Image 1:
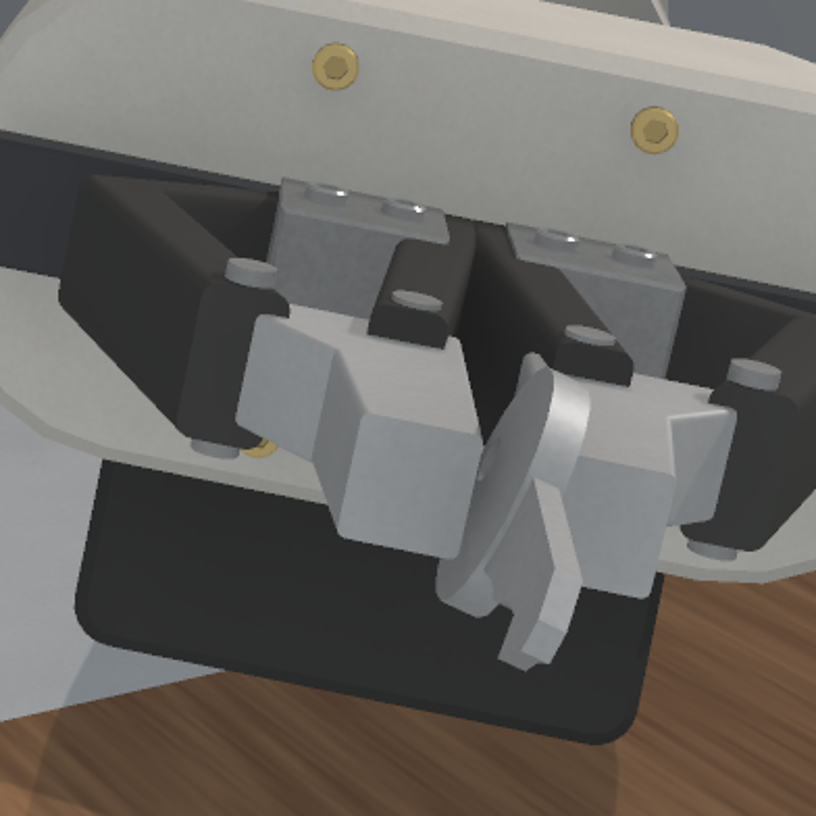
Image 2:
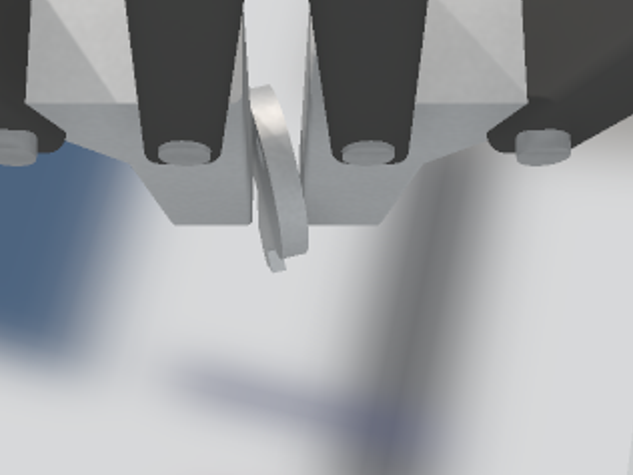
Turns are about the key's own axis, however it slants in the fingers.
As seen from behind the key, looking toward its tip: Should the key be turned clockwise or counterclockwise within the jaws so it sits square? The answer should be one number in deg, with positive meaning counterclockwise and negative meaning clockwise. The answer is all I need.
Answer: -14.6
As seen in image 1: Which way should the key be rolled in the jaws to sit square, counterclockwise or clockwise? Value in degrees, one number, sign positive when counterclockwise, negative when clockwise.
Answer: 14.6
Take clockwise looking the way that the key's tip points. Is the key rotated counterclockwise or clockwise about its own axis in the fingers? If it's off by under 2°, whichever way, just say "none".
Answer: Counterclockwise
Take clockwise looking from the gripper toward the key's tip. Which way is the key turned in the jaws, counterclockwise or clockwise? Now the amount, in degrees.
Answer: Counterclockwise, 14.6°
